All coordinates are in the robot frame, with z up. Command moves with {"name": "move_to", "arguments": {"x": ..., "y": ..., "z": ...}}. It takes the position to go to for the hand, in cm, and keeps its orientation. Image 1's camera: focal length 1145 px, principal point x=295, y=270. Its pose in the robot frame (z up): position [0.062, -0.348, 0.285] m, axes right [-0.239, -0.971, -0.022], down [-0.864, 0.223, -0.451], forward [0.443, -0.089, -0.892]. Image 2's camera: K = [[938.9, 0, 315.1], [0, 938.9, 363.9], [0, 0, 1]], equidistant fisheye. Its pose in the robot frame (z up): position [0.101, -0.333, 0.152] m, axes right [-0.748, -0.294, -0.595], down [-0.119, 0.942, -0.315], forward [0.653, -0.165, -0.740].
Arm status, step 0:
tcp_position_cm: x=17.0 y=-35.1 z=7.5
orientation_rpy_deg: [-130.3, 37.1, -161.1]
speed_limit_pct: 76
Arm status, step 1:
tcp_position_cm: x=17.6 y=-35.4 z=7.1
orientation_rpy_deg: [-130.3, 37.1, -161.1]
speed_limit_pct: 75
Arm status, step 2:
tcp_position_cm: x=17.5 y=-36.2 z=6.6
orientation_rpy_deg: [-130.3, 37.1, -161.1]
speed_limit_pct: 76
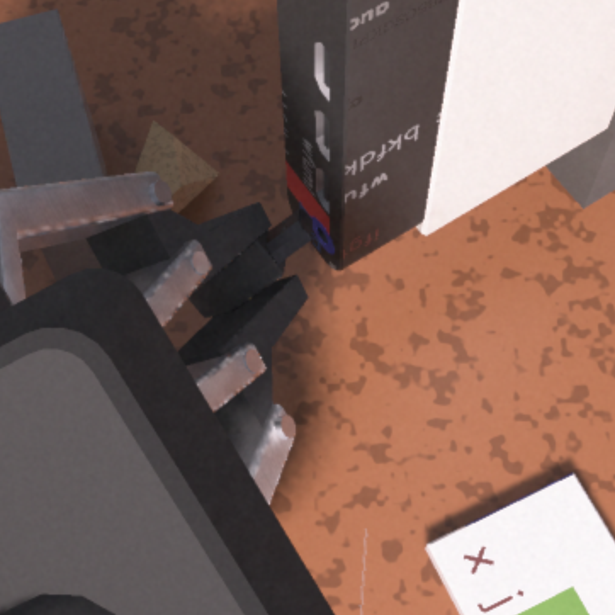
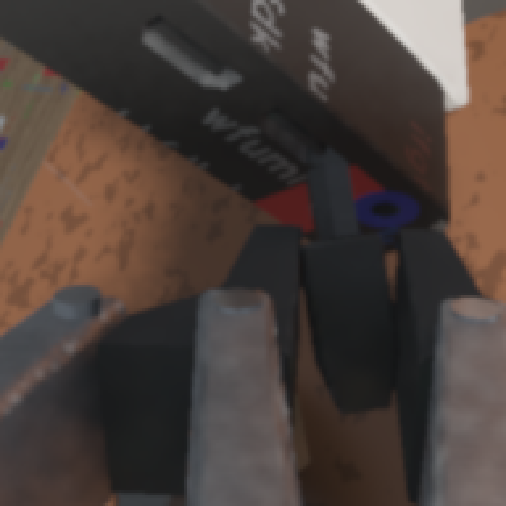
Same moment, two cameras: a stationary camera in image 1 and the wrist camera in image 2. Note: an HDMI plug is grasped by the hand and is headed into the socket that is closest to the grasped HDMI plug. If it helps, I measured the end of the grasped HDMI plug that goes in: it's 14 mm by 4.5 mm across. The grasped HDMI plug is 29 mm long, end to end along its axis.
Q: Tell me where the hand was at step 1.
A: x=17.6 y=-35.4 z=7.1
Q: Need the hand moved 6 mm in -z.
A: {"name": "move_to", "arguments": {"x": 17.5, "y": -36.2, "z": 6.0}}
